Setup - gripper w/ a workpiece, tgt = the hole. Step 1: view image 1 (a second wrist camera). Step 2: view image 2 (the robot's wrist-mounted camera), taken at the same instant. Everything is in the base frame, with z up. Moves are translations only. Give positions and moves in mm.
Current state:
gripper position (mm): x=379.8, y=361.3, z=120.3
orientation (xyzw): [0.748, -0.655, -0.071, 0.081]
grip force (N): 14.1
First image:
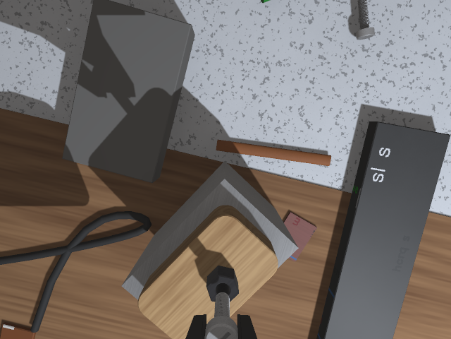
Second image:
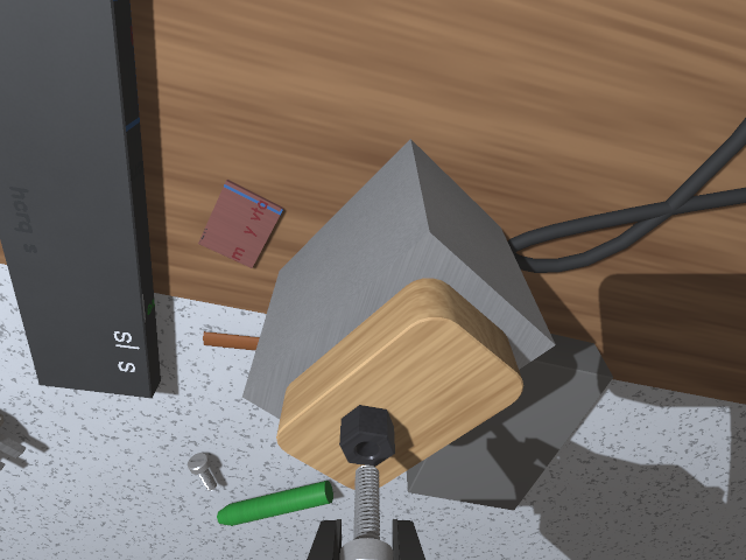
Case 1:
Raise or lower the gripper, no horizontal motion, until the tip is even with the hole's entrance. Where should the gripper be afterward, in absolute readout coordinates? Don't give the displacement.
x=379.8, y=361.3, z=114.0

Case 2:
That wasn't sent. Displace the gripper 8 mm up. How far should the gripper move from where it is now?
x=0.0, y=0.0, z=8.0
